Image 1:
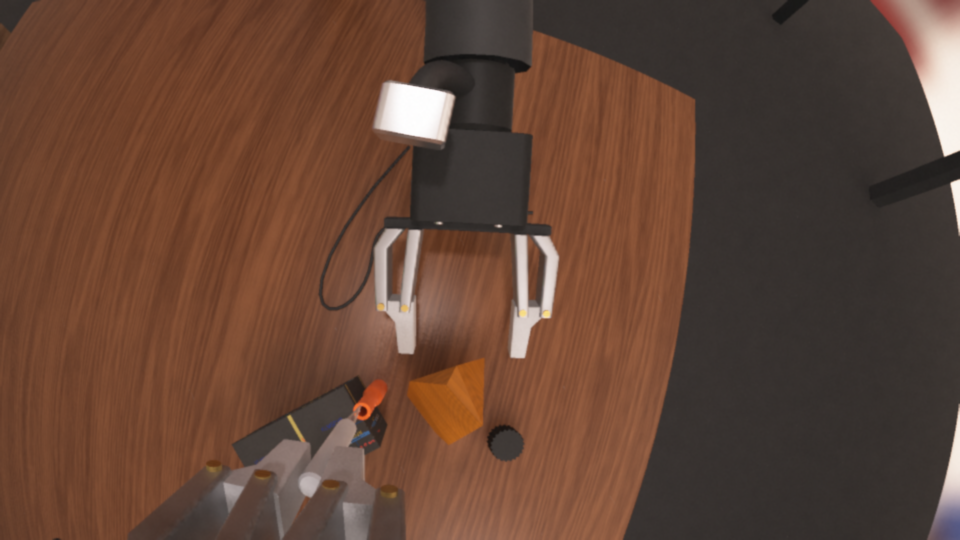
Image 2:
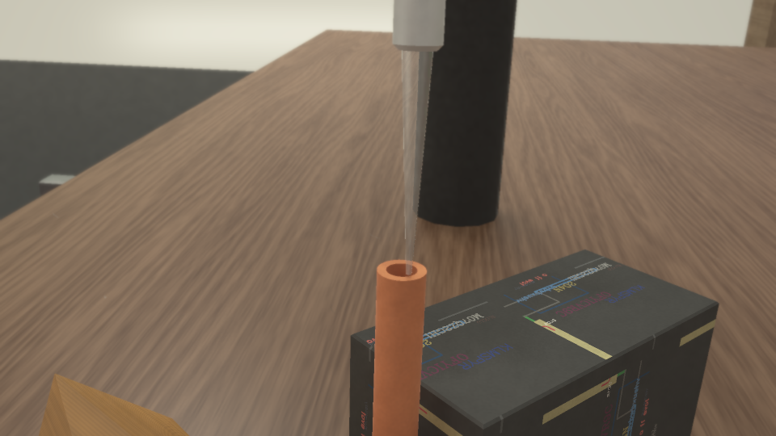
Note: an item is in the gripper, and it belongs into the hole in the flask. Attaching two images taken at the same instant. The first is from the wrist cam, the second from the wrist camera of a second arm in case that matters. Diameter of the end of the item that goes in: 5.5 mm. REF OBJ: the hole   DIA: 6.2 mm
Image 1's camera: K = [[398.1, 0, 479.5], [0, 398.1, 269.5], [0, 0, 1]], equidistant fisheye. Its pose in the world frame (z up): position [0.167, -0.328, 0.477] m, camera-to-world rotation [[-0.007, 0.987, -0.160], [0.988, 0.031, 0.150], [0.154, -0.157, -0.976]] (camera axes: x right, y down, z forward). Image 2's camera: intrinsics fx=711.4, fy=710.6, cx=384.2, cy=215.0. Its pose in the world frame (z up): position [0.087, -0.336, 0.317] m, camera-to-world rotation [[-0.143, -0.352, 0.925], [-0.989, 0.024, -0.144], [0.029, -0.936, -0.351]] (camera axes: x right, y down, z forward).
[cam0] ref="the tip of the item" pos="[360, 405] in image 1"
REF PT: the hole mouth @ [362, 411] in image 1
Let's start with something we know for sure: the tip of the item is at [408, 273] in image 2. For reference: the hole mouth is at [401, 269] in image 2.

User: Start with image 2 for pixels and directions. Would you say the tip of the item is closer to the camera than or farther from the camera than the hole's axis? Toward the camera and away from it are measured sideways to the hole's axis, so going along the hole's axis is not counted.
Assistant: Closer
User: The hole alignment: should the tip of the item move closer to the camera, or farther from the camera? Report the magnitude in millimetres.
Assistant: Farther, 3.1 mm
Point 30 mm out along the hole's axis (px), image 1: [353, 423]
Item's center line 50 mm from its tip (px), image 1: [343, 432]
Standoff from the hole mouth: 0.7 mm
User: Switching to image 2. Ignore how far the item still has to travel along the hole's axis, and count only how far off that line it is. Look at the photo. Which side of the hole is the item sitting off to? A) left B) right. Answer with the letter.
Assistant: B
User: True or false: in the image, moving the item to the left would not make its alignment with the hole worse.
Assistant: True
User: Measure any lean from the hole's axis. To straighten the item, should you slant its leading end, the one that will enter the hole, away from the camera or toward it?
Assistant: away
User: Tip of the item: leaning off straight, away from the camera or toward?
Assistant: Toward
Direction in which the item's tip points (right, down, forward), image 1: [-0.15, 0.10, 0.98]
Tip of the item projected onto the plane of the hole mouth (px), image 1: [360, 405]
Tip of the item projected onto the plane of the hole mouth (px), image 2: [408, 277]
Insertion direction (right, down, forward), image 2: [-0.03, 0.94, 0.35]
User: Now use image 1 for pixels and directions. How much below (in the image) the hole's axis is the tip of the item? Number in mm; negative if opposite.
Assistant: -3.3
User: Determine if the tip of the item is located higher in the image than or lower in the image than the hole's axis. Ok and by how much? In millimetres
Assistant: Higher, 3.3 mm
